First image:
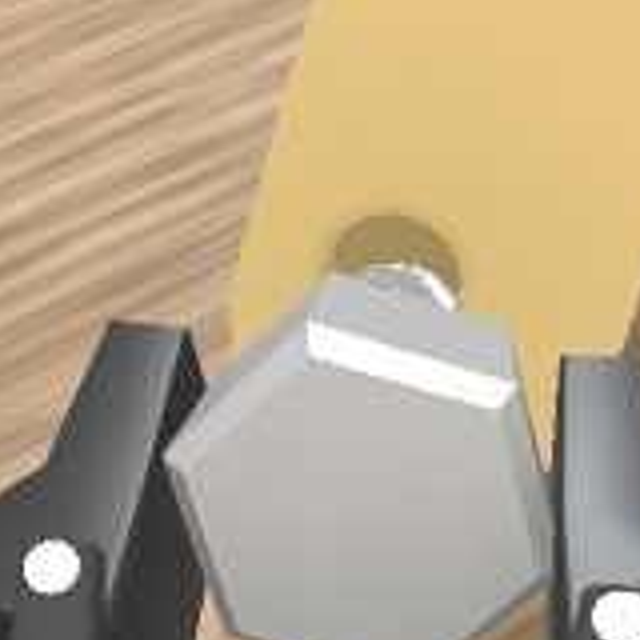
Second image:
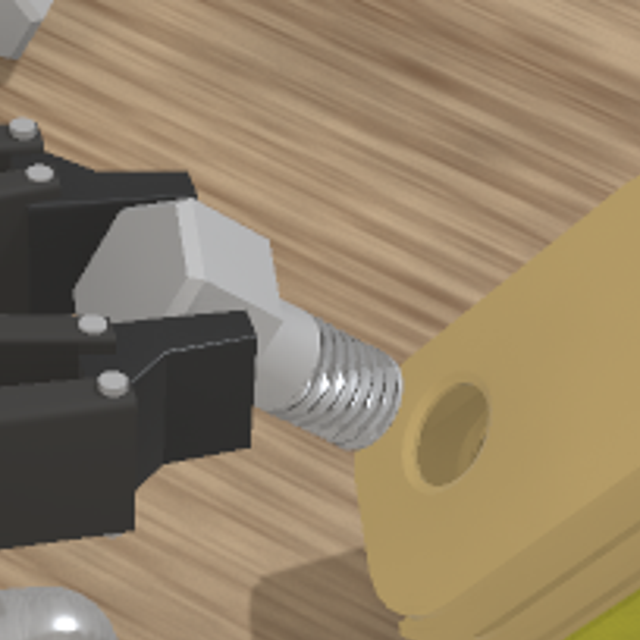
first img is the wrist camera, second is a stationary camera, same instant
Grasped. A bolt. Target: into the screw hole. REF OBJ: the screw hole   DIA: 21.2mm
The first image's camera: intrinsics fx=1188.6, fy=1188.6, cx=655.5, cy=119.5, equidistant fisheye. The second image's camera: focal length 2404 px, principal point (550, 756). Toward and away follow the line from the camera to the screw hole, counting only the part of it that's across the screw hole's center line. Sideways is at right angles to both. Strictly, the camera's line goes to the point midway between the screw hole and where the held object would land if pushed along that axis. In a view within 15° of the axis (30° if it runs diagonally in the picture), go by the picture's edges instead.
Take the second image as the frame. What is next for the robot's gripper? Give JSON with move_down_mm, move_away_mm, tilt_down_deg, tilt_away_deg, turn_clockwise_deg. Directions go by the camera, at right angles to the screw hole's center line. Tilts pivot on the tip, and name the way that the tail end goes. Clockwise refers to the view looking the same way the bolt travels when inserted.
{"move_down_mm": -1.3, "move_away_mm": 3.0, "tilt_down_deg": 1, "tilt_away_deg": 4, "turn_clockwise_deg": 0}
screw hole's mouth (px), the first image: (390, 285)
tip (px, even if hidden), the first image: (395, 334)
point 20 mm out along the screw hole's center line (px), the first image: (373, 328)
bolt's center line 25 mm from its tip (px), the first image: (384, 397)
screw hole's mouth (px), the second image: (446, 432)
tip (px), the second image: (367, 402)
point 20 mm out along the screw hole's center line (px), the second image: (370, 396)
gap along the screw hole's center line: 22.1 mm
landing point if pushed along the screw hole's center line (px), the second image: (451, 442)
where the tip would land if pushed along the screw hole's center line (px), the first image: (411, 286)
